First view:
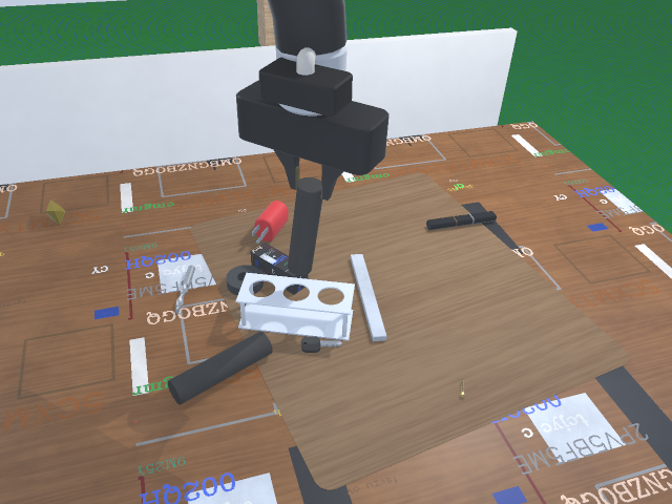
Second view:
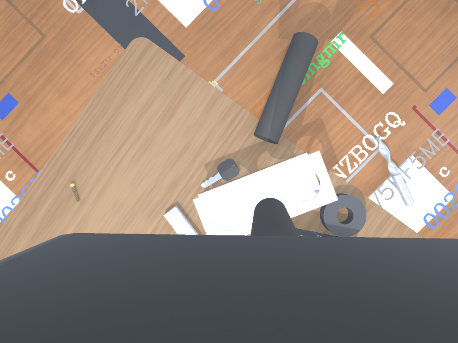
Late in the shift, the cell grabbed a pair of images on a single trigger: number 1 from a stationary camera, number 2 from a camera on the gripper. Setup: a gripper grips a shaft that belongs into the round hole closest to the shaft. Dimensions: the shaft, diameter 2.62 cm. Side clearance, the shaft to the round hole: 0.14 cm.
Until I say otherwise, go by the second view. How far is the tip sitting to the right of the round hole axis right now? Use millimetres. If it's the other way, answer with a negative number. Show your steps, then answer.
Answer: Tip at [270, 214], round hole at [265, 200]
Gap along the axis ≈ 29.9 mm
Pushed straight in, it lands at [265, 207]
Its miss has a component of 0.1 px to the left
Scale that way ≈ 1.1 px/mm
Offset = 0.1 / 1.1 = 0.1 mm
Final answer: -0.1

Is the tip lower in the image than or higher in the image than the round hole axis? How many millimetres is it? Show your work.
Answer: Tip at [270, 214], round hole at [265, 200]
Gap along the axis ≈ 29.9 mm
Pushed straight in, it lands at [265, 207]
Its miss has a component of 7.8 px toward the bottom of the picture
Scale that way ≈ 1.1 px/mm
Offset = 7.8 / 1.1 = 7.1 mm
Final answer: lower, 7.1 mm

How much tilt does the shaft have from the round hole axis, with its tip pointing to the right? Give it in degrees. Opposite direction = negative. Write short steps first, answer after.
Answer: Tip at [270, 214]
50 mm back along its center line: [273, 231]
If it were straight, that would be at [282, 229]
The difference has a component of 9.3 px to the left
At about 1.65 px/mm, that's 9.3 / 1.65 = 5.6 mm
Its back end leans asin(5.6 / 50) = 6° that way, so its tip points to the right
Final answer: 6
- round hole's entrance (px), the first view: [296, 292]
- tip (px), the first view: [299, 267]
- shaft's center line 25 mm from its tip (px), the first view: [302, 249]
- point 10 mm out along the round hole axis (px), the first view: [296, 285]
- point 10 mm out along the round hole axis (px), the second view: [267, 201]
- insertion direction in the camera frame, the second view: [0.01, -0.03, 1.00]
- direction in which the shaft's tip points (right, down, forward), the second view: [0.12, -0.05, 0.99]
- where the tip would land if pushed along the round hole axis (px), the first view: [299, 288]

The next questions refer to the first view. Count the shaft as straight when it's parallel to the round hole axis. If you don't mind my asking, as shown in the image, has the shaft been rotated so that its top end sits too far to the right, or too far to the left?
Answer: Its top end sits 6° too far to the right.

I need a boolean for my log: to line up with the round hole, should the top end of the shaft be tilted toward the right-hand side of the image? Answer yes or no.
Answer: no
